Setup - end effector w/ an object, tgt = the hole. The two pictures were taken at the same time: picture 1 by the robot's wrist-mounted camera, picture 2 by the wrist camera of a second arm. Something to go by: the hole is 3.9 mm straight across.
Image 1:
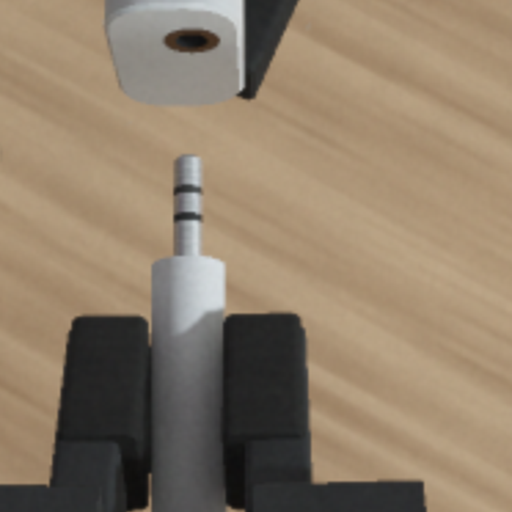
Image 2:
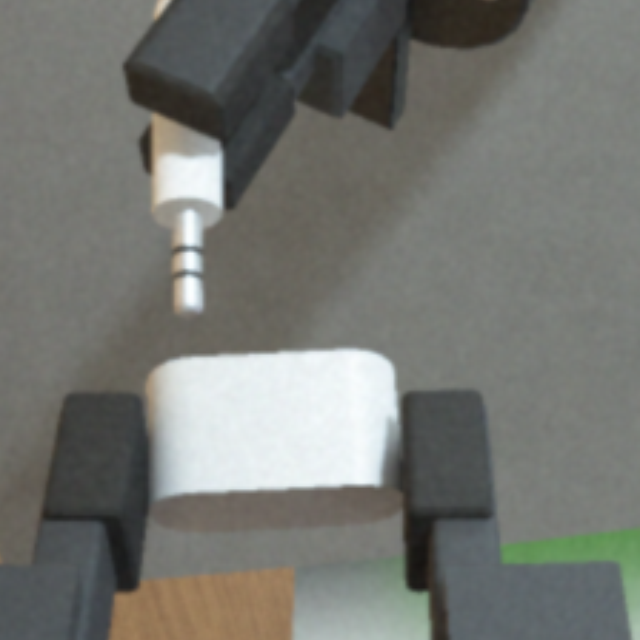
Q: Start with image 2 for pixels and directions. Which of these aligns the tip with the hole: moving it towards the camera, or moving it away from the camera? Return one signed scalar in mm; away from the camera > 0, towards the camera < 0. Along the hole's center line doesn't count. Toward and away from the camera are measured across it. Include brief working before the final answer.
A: Image 2: tip at [188, 313], hole at [317, 369]
Image 1: tip at [188, 157], hole at [191, 40]
Let g be the gap along the axis, d the offset away from image 2's camera, and s the offset to the right in image 2
s ≈ -15.3 mm
In image 2 it looks 7.6 mm out along the axis: 0.92 g - 0.39 d - 0.02 s = 7.6
In image 1 it looks -0.4 mm across the axis (right is positive): -1.0 d - 0.09 s = -0.4
Solving: g = 8.7 mm, d = 1.8 mm
=> -1.8
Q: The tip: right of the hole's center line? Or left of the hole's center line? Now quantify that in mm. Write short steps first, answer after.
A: Tip at [188, 313], hole at [317, 369]
Gap along the axis ≈ 8.7 mm
Pushed straight in, it lands at [189, 379]
Its miss has a component of 129.0 px left
Scale that way ≈ 8.45 px/mm
Offset = 129.0 / 8.45 = 15.3 mm
=> 15.3 mm left
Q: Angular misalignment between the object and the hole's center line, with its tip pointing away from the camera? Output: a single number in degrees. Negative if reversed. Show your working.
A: Tip at [188, 313]
20 mm back along its center line: [186, 173]
If it were straight, that would be at [186, 173]
The difference has a component of 0.0 px away from the camera
At about 4.01 px/mm, that's 0.0 / 4.01 = 0.0 mm
Its back end leans asin(0.0 / 20) = 0° that way
=> 0
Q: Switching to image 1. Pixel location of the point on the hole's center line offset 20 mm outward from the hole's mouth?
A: [191, 203]
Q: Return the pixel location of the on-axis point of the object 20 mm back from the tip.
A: [188, 314]
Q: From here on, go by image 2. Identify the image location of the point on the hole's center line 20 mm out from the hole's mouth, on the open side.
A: [309, 222]
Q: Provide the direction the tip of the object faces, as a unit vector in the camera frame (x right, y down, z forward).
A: [0.07, 0.88, -0.47]
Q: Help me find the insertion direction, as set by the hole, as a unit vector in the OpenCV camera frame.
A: [0.07, 0.88, -0.47]
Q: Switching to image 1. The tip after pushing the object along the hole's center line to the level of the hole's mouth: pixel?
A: [188, 92]
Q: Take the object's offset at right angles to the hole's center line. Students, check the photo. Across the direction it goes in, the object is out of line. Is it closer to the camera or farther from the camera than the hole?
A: Farther
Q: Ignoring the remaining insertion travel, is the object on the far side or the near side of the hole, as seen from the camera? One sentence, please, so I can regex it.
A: It is on the far side.
